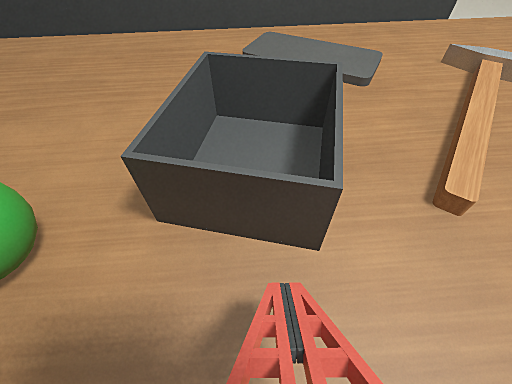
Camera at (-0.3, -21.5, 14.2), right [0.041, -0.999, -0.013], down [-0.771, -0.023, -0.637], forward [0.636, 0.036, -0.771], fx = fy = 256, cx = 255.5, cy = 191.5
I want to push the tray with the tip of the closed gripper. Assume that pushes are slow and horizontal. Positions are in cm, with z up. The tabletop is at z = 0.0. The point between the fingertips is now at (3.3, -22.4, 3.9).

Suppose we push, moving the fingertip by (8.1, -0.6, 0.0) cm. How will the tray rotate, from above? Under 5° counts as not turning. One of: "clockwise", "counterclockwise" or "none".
counterclockwise

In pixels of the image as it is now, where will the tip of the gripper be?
(290, 151)

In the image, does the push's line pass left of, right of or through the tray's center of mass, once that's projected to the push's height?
Right of it

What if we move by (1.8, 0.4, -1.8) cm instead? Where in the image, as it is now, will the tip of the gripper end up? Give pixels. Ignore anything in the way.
(272, 264)

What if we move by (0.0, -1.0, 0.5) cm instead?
(311, 284)
